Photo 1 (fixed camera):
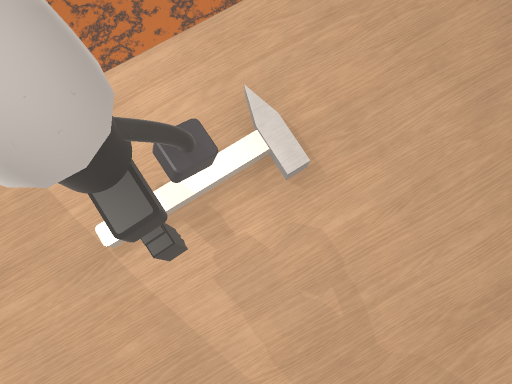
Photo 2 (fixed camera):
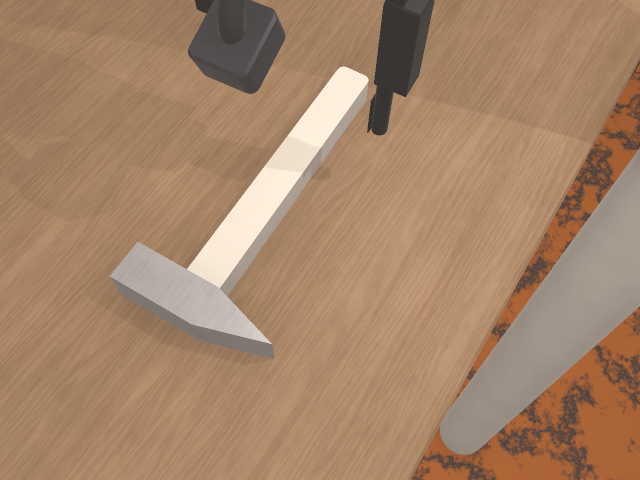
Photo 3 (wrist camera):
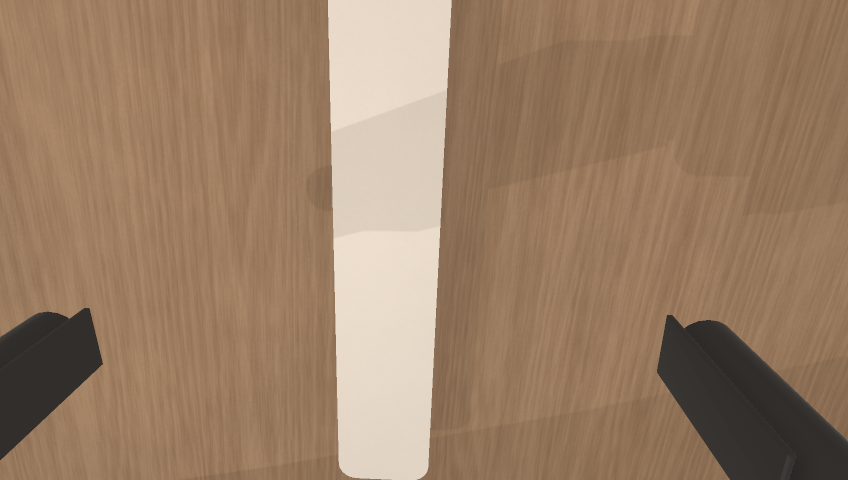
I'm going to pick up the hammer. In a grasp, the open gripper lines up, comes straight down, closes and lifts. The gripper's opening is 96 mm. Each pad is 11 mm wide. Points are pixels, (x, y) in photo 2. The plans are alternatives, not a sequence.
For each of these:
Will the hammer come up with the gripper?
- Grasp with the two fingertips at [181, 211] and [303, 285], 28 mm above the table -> No.
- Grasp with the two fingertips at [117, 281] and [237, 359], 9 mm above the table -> No.
